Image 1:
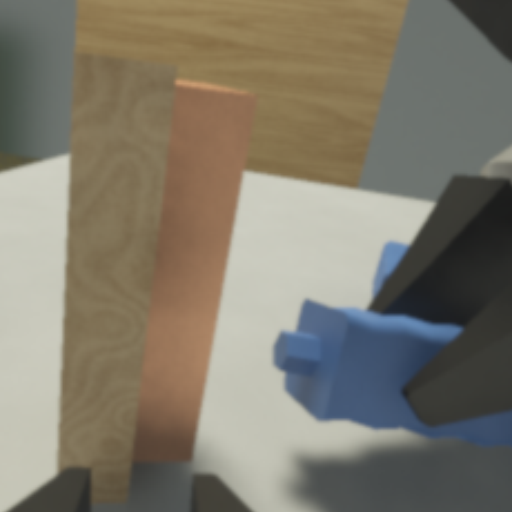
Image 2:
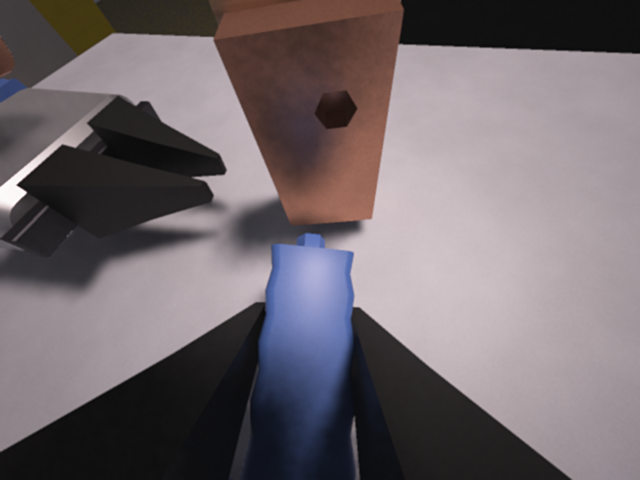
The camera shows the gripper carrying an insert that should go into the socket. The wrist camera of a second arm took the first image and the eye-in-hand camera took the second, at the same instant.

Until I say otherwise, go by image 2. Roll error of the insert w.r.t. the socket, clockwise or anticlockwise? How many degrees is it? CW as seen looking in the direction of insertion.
Clockwise, 15.5 degrees

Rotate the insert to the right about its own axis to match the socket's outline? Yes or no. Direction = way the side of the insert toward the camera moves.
No

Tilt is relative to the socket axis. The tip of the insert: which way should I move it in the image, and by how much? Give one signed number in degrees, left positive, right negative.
4.3°

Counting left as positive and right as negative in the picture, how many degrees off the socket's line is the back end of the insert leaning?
4.3°

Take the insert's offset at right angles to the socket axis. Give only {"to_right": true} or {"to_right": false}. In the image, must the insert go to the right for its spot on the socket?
{"to_right": true}

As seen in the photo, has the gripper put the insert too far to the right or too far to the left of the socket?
It has put it too far to the left.

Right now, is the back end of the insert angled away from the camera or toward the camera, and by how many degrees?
Away from the camera, 5.9 degrees

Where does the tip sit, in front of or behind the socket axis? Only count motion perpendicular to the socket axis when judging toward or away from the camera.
Behind

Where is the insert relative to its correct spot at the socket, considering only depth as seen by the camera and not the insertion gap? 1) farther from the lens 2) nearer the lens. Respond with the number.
1
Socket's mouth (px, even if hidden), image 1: [207, 182]
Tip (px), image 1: [279, 350]
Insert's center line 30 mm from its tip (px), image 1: [397, 370]
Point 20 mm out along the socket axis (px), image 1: [293, 190]
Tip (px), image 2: [311, 238]
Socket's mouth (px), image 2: [335, 111]
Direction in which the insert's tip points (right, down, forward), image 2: [0.05, -0.92, 0.38]
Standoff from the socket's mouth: 20.1 mm
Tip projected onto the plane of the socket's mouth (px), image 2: [311, 195]
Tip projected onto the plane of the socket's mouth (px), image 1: [195, 346]

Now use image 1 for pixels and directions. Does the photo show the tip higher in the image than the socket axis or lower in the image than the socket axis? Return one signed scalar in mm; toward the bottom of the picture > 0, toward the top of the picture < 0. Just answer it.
36.2
